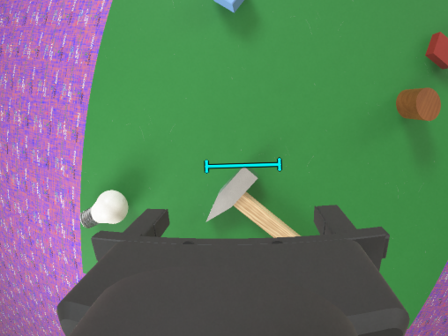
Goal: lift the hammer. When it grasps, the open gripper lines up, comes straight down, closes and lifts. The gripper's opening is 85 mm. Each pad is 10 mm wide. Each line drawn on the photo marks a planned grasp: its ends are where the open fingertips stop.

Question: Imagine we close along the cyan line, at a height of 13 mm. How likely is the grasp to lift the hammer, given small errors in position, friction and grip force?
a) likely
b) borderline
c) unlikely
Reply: c
